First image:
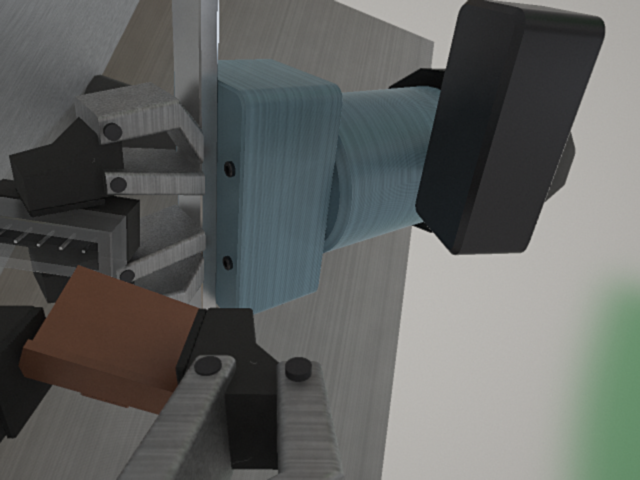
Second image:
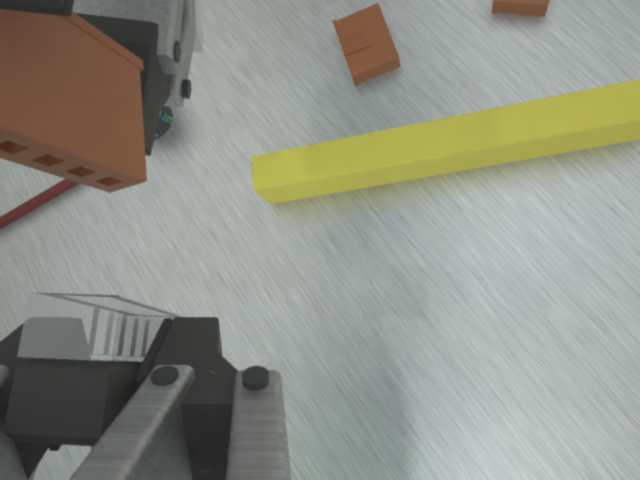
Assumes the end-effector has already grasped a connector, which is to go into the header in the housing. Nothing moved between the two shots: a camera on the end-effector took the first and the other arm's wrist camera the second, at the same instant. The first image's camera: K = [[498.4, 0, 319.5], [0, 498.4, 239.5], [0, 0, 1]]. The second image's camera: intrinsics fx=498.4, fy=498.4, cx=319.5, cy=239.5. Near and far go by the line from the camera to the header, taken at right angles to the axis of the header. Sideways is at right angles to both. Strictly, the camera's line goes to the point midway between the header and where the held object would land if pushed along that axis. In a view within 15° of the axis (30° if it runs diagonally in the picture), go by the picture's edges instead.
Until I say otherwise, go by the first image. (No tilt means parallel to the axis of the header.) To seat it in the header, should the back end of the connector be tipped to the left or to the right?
left
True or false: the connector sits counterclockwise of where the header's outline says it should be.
False.
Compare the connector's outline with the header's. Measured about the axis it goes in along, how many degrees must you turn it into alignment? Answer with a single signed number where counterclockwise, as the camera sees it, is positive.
+18.9 degrees
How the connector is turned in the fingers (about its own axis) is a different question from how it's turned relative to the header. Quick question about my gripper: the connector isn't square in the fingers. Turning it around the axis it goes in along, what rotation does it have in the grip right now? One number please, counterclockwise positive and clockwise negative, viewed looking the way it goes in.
-27.4°
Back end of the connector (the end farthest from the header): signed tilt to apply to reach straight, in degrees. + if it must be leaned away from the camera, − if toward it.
-7.4°
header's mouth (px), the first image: (35, 247)
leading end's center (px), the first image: (145, 301)
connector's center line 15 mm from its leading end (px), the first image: (125, 350)
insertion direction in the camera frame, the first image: [0.02, -0.46, 0.89]
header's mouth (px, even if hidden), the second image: (126, 307)
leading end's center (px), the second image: (48, 160)
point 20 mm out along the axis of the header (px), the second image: (138, 215)
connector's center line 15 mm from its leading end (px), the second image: (46, 70)
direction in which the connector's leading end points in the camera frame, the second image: [0.14, 0.97, -0.22]
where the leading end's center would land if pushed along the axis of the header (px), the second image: (25, 278)
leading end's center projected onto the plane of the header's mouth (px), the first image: (167, 264)
